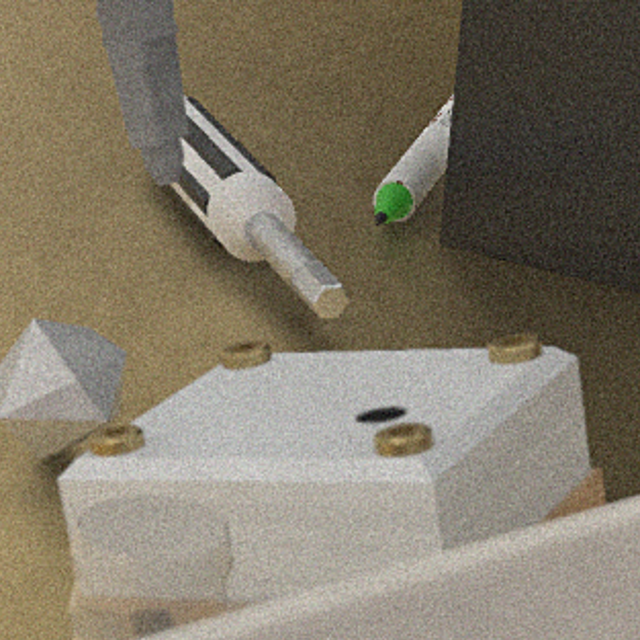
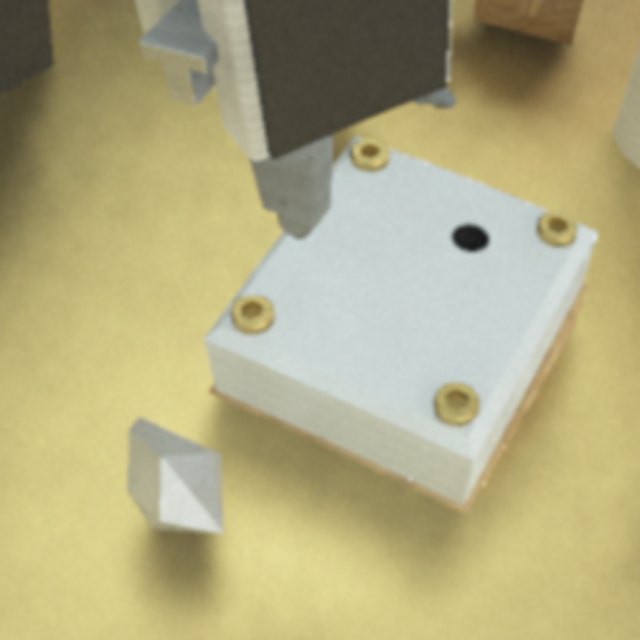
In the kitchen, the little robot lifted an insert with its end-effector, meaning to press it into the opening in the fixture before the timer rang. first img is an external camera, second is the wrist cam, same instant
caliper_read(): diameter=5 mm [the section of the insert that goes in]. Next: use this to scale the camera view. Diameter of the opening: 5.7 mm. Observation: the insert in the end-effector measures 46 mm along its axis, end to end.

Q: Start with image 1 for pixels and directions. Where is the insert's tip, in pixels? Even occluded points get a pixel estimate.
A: (168, 182)
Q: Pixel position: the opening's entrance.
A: (381, 415)
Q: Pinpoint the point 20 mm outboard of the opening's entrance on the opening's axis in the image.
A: (356, 244)
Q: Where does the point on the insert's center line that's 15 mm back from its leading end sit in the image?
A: (144, 57)
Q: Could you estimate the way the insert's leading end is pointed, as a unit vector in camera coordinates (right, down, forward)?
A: [0.19, 0.93, 0.32]
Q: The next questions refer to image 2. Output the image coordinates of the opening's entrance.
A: (470, 237)
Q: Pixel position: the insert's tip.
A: (300, 232)
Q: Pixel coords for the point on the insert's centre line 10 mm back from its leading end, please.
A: (293, 177)
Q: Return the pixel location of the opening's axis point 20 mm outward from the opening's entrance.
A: (483, 147)
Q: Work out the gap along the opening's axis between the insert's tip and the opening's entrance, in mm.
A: 25.8
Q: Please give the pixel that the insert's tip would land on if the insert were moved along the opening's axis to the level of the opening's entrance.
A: (309, 347)
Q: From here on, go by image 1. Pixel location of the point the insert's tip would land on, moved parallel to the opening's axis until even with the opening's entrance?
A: (204, 386)
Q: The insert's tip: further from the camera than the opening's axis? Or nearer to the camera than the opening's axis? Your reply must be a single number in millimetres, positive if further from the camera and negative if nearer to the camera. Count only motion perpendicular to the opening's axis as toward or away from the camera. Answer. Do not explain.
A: 24.9
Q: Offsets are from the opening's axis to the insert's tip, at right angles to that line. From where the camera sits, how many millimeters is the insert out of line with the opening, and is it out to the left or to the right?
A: 20.3 mm, to the left
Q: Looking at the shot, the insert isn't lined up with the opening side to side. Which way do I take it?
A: Right
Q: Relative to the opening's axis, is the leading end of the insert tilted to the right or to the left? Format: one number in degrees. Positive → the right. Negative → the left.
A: 1
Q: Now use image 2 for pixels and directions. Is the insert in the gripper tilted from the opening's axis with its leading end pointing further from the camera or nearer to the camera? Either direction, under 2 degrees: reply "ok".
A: ok
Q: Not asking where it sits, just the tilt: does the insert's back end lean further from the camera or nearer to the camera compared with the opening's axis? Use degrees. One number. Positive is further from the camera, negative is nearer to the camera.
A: -1
